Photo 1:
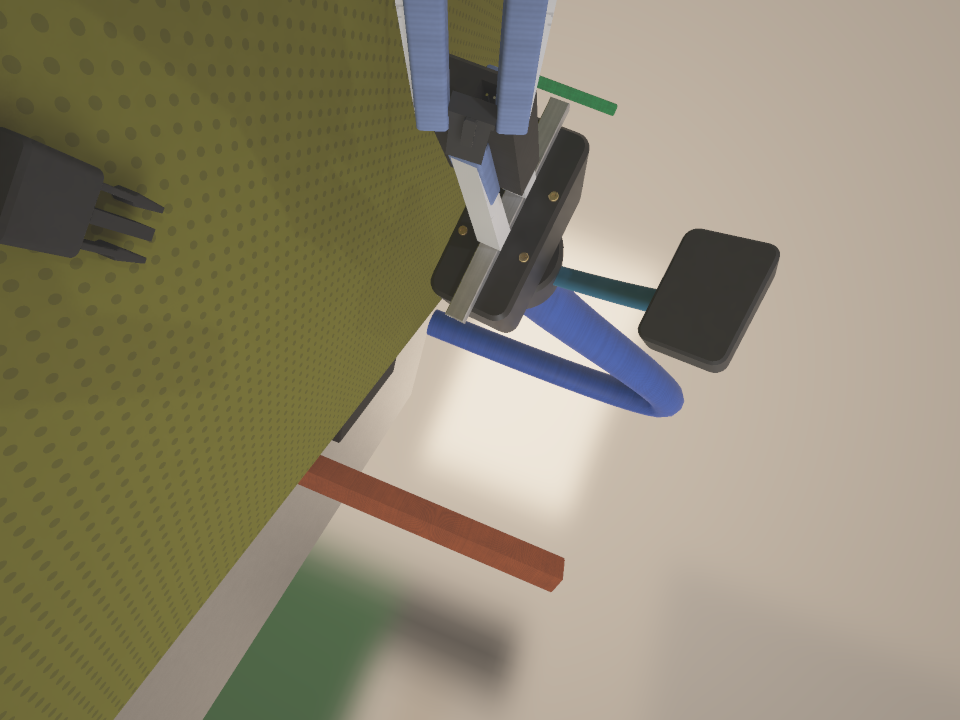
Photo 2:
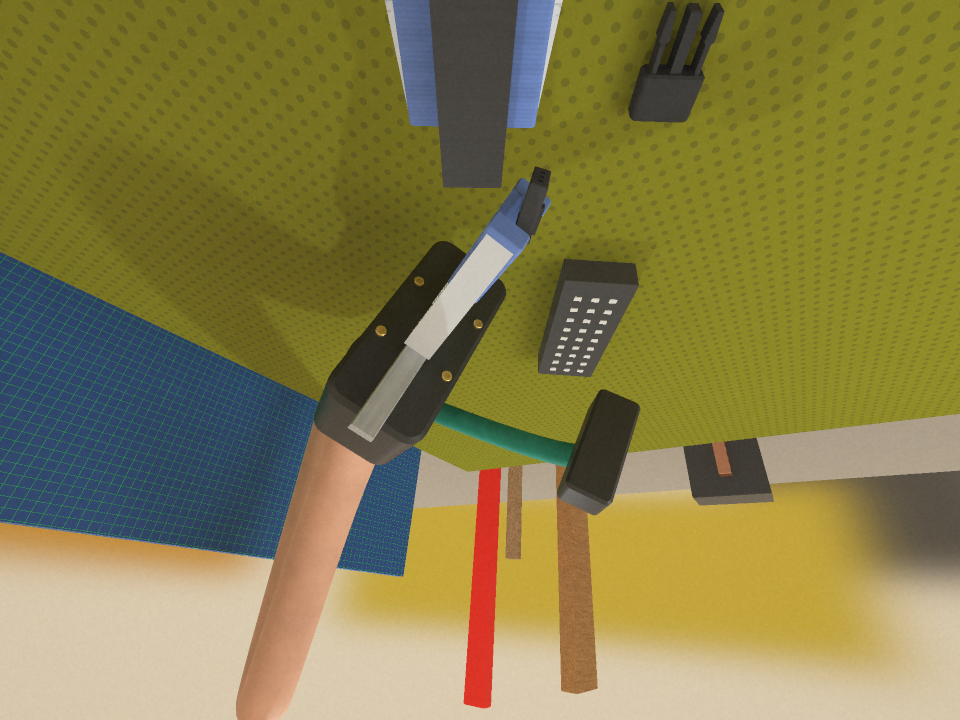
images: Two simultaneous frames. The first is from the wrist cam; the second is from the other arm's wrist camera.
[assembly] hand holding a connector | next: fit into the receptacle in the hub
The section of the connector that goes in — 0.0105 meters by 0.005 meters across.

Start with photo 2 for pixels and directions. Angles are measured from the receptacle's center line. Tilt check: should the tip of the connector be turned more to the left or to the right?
left
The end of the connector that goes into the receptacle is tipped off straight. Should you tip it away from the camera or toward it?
toward
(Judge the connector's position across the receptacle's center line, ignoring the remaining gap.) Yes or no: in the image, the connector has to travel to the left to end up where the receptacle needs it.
Yes
